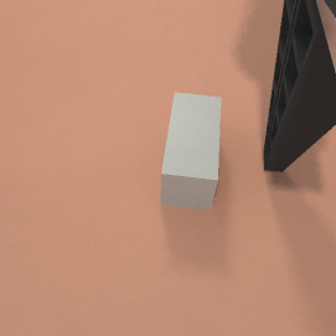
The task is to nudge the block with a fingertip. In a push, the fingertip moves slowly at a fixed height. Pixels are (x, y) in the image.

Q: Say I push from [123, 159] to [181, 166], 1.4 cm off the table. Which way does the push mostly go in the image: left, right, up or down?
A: right

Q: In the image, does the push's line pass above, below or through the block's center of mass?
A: Below it

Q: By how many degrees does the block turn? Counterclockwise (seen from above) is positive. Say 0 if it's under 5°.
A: 20
